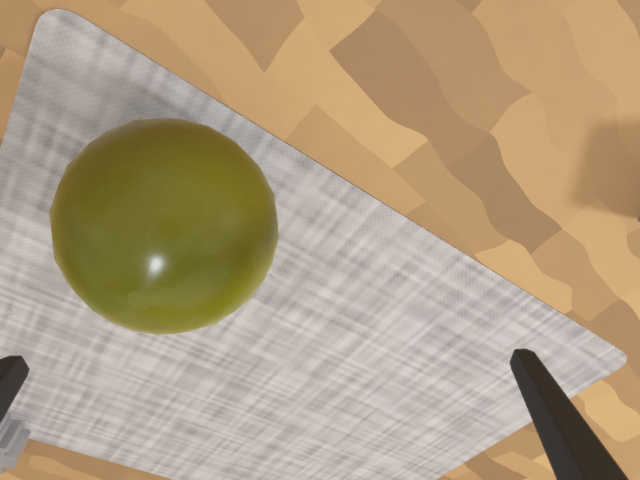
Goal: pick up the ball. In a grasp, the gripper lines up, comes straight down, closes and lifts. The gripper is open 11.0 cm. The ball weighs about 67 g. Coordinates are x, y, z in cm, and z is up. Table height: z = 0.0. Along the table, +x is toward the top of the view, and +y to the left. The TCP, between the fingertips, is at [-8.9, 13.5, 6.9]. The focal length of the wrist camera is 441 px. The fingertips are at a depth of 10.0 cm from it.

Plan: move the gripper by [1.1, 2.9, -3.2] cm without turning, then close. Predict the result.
It's held firmly, and lifts cleanly.

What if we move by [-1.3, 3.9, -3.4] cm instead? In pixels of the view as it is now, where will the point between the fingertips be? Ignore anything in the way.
[153, 300]

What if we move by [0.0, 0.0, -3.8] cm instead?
[280, 257]
